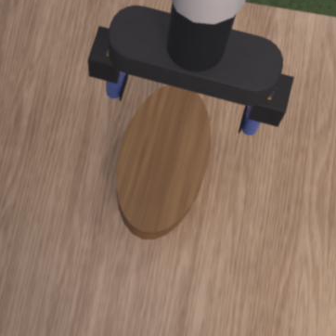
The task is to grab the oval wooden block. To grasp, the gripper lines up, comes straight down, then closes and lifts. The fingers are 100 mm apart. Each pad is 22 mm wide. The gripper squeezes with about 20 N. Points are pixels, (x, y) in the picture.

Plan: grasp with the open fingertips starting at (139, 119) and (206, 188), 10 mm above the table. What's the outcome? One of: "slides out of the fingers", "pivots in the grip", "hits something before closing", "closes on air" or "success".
hits something before closing
